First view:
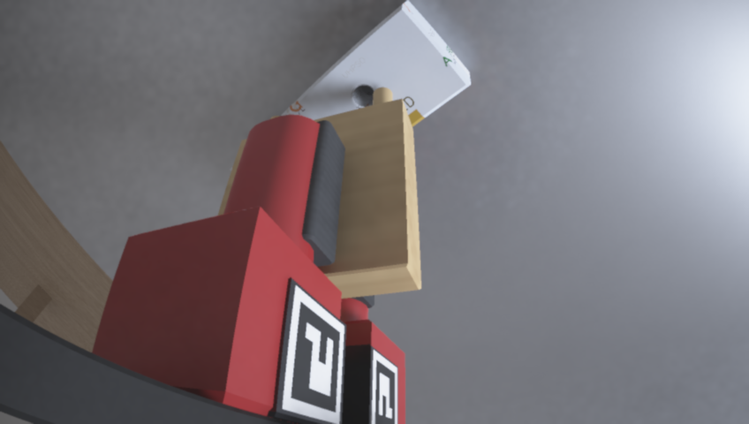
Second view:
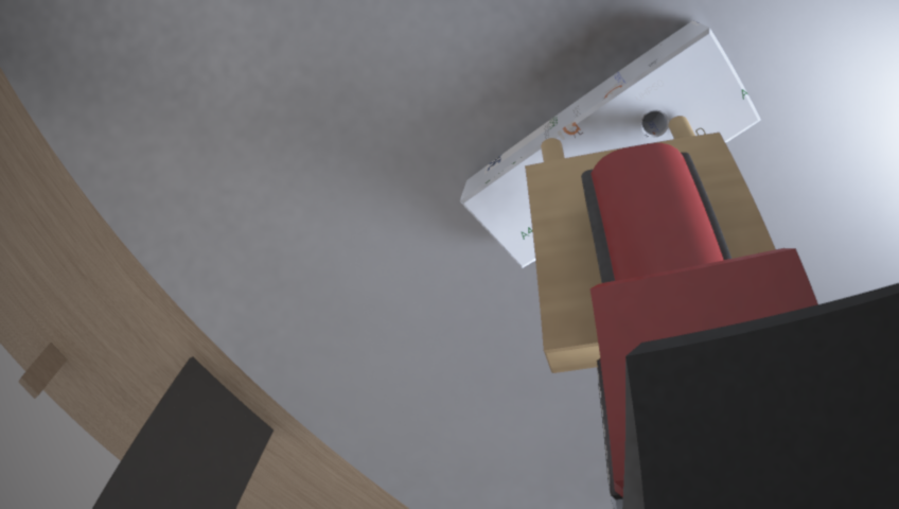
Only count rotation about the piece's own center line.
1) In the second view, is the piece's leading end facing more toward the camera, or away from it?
away

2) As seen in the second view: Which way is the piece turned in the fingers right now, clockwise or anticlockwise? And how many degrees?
clockwise, 1 degree

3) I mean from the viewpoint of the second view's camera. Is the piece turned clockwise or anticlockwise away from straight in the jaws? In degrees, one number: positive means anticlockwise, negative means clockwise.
-1

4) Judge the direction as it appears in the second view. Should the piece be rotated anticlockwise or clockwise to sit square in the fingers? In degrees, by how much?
anticlockwise, 1 degree
